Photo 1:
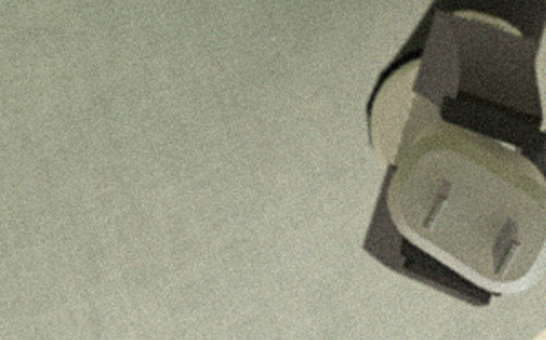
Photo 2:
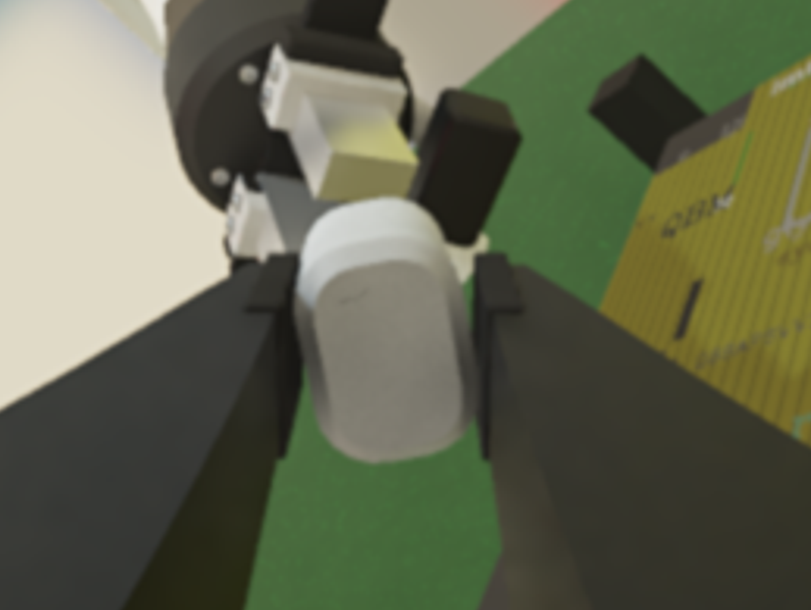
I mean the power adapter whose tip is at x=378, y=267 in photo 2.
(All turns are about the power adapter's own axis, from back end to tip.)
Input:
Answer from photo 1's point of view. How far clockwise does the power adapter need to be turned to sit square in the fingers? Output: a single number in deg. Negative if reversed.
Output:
-10
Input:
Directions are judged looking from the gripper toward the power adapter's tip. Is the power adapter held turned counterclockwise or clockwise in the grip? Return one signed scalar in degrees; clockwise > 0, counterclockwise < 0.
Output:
-10
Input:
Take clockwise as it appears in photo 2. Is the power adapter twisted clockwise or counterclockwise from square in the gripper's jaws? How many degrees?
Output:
counterclockwise, 10 deg
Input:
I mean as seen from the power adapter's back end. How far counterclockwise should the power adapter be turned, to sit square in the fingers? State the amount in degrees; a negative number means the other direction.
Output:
-10
